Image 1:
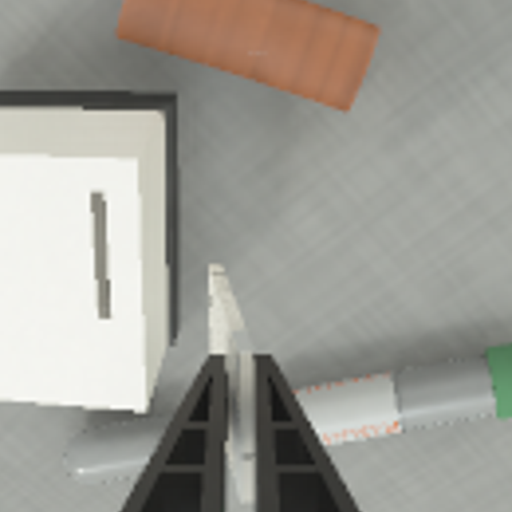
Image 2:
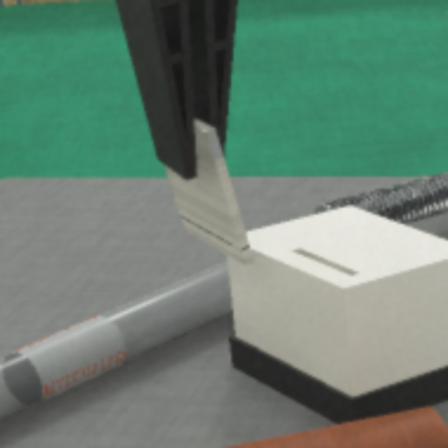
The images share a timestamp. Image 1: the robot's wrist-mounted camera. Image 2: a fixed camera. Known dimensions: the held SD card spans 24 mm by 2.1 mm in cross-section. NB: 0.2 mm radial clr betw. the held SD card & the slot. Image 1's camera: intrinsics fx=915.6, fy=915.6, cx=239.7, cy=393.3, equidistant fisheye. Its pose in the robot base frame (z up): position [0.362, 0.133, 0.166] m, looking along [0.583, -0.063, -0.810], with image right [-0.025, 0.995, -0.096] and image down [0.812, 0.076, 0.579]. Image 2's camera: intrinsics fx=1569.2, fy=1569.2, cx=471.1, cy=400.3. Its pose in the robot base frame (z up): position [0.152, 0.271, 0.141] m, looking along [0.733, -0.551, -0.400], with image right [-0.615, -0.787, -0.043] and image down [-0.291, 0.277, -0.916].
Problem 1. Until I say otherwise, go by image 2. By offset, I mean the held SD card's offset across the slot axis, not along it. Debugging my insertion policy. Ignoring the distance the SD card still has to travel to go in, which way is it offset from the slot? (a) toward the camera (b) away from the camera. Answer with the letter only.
a
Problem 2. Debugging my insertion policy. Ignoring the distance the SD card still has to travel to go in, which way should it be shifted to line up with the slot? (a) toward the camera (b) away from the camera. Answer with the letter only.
b
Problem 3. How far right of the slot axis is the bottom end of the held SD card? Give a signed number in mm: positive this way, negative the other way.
-22.3
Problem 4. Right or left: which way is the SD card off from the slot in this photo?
It's off to the left.
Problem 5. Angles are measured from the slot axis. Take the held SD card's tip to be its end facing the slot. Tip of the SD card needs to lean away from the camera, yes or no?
No
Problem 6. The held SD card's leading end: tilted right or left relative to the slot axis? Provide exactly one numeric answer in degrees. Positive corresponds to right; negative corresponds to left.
+9
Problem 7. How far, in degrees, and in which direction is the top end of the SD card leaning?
9° to the left
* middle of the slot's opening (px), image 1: [101, 256]
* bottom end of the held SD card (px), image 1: [216, 331]
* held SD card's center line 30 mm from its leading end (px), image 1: [245, 423]
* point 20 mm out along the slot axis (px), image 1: [71, 317]
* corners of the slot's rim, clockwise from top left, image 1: [90, 190], [104, 190], [111, 319], [98, 318]
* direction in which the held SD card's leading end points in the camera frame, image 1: [-0.16, -0.48, 0.86]
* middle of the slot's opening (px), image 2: [324, 261]
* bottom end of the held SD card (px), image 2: [219, 246]
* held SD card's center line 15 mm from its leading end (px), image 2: [200, 186]
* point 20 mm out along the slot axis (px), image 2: [317, 172]
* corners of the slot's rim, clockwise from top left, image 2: [290, 250], [299, 248], [360, 273], [350, 275]
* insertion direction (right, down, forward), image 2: [0.04, 0.92, 0.40]
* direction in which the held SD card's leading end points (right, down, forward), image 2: [0.16, 0.78, 0.61]
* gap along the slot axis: 6.0 mm
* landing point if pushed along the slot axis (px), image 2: [222, 273]
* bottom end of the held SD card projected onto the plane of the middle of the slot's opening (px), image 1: [220, 312]
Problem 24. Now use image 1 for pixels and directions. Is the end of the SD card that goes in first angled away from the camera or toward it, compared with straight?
away
